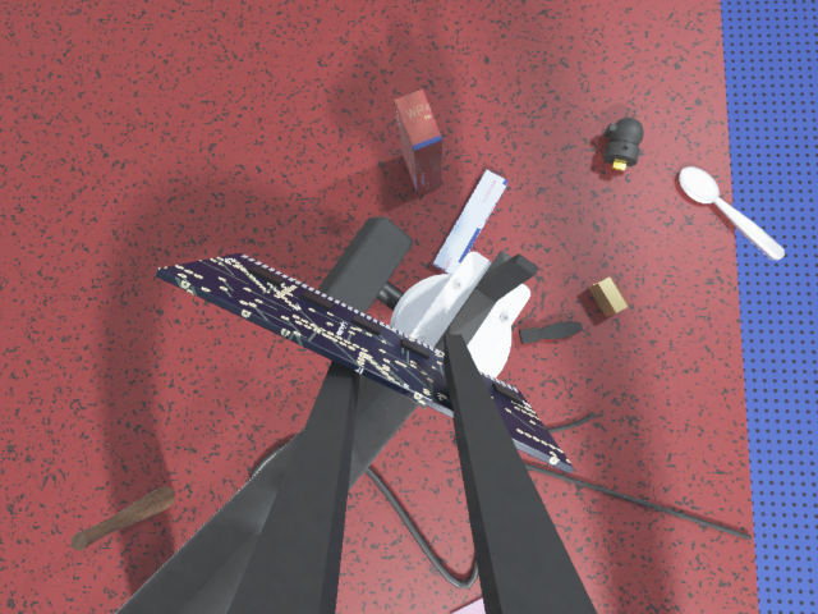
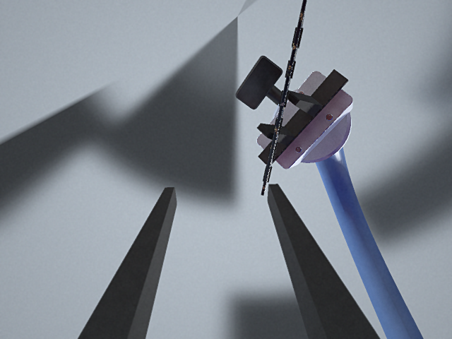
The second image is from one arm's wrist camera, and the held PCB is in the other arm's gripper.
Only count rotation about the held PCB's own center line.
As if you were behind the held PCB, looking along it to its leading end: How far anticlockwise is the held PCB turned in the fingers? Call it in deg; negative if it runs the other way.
-29
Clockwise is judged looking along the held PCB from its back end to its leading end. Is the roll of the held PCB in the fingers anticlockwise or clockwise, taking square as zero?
clockwise
